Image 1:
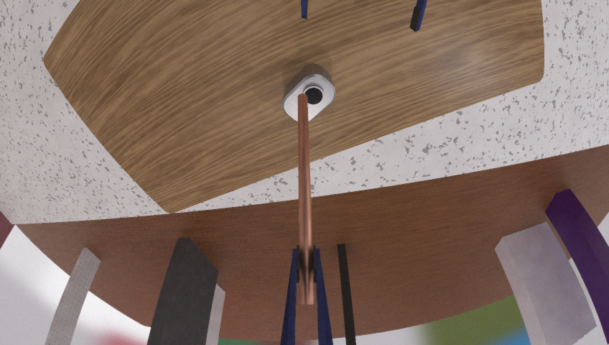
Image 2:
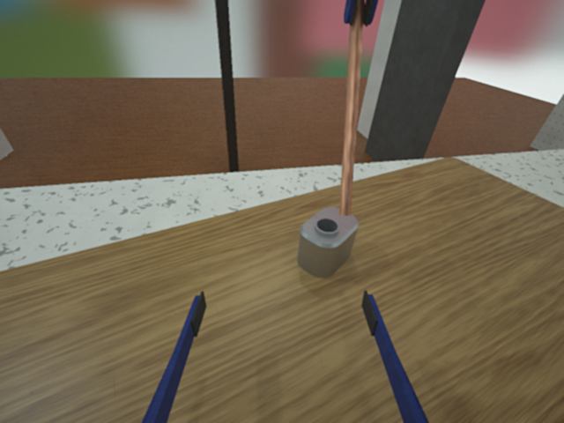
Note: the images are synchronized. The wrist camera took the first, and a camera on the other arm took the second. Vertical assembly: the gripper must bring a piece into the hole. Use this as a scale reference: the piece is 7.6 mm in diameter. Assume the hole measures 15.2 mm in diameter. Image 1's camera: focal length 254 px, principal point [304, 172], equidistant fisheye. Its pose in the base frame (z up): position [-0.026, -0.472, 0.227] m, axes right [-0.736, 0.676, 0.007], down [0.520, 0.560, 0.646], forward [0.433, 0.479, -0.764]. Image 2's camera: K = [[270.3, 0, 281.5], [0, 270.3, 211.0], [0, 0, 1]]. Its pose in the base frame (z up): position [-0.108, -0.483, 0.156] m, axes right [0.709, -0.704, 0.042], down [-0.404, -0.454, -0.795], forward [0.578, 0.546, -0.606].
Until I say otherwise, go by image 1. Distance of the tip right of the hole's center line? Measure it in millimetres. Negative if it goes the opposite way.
-8.6
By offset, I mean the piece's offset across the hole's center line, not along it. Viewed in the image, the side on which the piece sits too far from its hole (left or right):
Left
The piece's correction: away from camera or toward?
Away from the camera.
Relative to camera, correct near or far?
Far
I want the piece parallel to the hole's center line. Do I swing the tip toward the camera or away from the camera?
Away
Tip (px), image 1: [302, 96]
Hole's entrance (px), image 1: [313, 96]
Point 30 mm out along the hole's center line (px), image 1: [315, 112]
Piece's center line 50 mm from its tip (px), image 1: [303, 153]
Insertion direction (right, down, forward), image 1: [-0.01, -0.65, 0.76]
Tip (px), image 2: [344, 214]
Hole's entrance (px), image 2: [327, 225]
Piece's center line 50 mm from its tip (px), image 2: [349, 136]
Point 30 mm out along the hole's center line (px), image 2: [333, 189]
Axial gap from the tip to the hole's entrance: 14.4 mm
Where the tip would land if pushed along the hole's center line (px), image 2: [341, 230]
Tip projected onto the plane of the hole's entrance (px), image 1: [302, 89]
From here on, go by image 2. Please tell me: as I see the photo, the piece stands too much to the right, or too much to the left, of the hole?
Too much to the right
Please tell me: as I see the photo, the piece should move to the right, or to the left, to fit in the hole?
To the left
